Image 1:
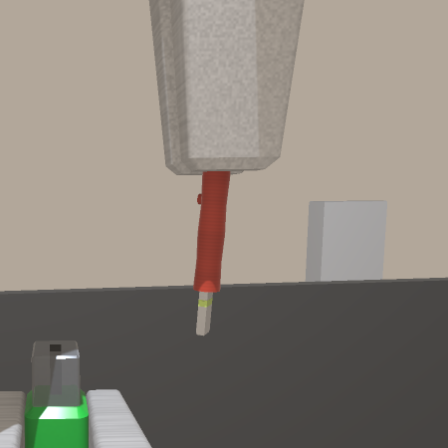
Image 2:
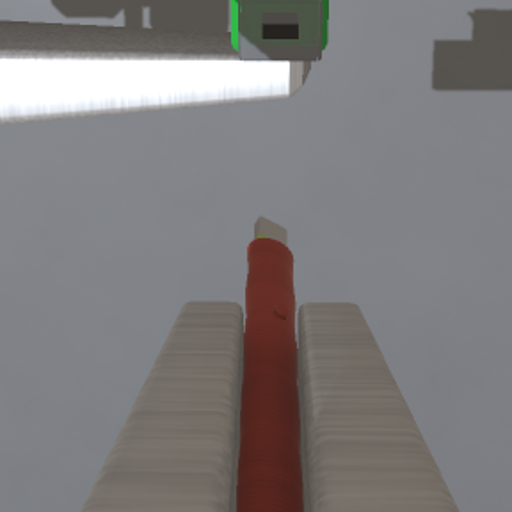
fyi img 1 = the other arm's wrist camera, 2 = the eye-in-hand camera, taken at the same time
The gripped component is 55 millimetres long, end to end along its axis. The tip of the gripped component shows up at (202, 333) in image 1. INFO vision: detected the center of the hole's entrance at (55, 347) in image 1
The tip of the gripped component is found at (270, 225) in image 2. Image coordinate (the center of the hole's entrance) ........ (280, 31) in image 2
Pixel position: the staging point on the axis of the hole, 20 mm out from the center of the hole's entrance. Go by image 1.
(54, 242)

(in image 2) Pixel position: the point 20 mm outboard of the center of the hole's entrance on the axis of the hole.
(281, 69)

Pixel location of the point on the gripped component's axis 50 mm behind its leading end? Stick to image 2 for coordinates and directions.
(270, 490)

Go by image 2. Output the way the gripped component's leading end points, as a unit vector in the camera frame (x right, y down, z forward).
[0.02, -0.30, 0.95]

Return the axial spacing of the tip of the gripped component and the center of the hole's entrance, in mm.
3 mm

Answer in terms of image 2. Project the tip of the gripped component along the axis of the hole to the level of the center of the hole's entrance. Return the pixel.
(270, 217)

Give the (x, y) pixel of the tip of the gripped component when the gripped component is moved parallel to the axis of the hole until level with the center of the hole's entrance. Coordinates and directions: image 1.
(202, 347)

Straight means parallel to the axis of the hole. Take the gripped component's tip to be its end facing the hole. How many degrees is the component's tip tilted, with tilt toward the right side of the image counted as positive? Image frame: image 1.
-4°

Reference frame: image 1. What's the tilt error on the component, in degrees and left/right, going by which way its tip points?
4° left

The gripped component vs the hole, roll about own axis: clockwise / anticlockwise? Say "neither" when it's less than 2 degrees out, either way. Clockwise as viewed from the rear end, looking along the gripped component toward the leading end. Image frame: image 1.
clockwise

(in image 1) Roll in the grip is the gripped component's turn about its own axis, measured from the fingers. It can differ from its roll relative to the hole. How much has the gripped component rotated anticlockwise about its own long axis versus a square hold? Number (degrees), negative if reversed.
-29

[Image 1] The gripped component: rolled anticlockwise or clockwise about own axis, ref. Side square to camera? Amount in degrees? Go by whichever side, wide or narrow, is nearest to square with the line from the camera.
clockwise, 12 degrees
